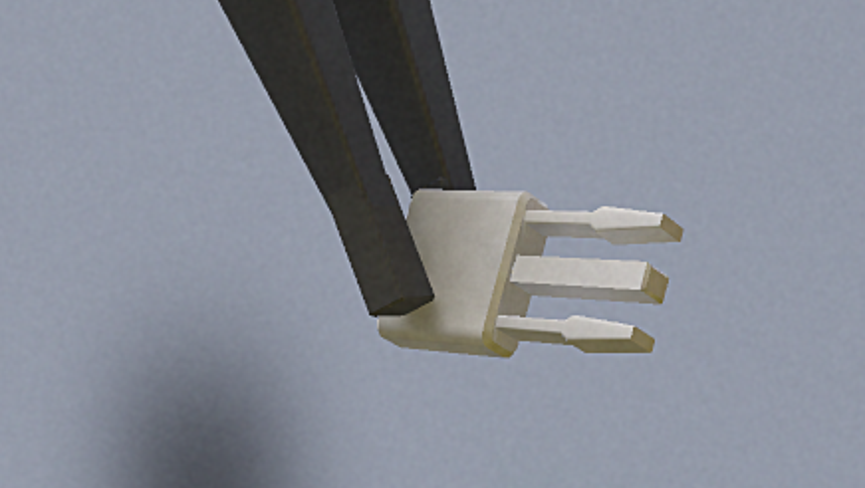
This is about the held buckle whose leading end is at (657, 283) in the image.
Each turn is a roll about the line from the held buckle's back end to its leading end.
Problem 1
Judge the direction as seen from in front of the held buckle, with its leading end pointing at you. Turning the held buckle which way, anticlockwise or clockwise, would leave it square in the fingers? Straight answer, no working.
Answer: Anticlockwise
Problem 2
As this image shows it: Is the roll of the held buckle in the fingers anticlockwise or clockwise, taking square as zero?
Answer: Clockwise
